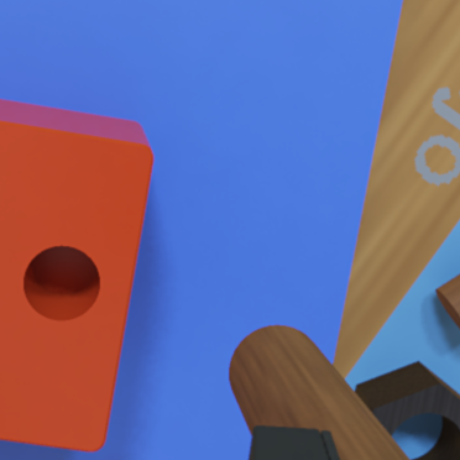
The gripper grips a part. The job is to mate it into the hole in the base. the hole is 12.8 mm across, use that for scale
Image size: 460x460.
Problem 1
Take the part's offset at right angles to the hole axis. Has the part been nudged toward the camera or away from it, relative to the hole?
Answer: Away from it
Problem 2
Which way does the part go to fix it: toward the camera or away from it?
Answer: Toward the camera, 6.2 mm.
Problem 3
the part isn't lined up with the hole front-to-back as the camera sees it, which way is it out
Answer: back, away from the camera
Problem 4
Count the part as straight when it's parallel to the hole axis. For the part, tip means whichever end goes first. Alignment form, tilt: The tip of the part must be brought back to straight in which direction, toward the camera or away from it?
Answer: The tip must be brought back 3° toward the camera.
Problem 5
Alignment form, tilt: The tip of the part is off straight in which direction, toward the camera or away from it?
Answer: The tip is off straight by 3° away from the camera.
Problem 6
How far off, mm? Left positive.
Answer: -28.0 mm
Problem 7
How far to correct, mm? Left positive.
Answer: 28.0 mm
